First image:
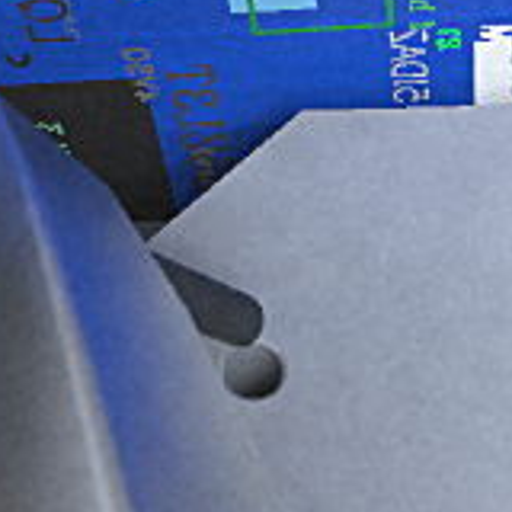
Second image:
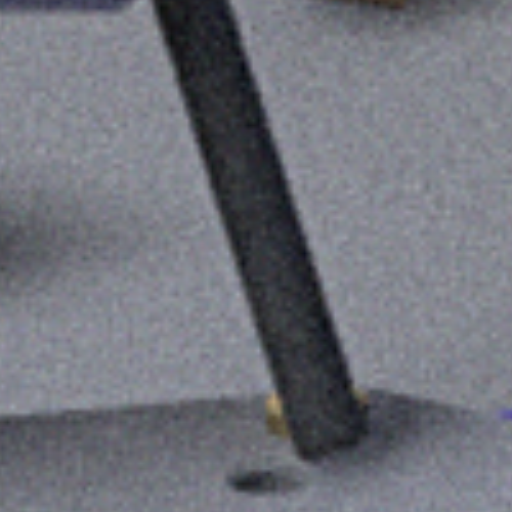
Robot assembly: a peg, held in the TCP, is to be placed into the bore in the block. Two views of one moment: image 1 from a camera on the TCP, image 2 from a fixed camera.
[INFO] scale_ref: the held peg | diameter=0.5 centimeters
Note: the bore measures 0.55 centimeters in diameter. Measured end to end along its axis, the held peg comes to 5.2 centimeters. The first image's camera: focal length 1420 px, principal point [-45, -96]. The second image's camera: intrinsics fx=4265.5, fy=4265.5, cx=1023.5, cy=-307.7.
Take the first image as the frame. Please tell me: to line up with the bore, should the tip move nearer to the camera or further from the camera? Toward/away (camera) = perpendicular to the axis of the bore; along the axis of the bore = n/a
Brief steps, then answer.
The first image: tip at [243, 321], bore at [252, 368]
The second image: tip at [335, 451], bore at [274, 477]
Let g be the gap along the axis, d the offset away from the first image's camera, and s the offset to the right in the first image
s ≈ 0.1 mm
In the first image it looks 4.2 mm out along the axis: 0.46 g + 0.89 d = 4.2
In the second image it looks 1.4 mm out along the axis: 0.94 g + 0.1 d - 0.34 s = 1.4
Solving: g = 1.1 mm, d = 4.2 mm
Answer: Nearer
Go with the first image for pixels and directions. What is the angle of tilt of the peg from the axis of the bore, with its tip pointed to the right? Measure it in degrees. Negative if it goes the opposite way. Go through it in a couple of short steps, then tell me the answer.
Tip at [243, 321]
10 mm back along its center line: [186, 297]
If it were straight, that would be at [230, 266]
The difference has a component of 50.1 px to the left
At about 11.26 px/mm, that's 50.1 / 11.26 = 4.4 mm
Its rear end leans asin(4.4 / 10) = 26° that way, so its tip points to the right
Answer: 26
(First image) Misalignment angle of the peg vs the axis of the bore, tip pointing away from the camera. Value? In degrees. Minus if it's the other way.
10
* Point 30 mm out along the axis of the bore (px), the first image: [212, 186]
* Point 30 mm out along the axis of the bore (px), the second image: [262, 36]
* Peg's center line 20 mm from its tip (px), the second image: [243, 166]
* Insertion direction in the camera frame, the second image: [-0.01, 0.98, 0.18]
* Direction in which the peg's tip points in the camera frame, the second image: [0.33, 0.93, -0.16]
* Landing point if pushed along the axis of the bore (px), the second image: [335, 467]
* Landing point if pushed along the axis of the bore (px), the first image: [244, 327]
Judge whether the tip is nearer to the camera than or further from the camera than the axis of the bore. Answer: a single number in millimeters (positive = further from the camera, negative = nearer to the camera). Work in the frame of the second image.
1.1
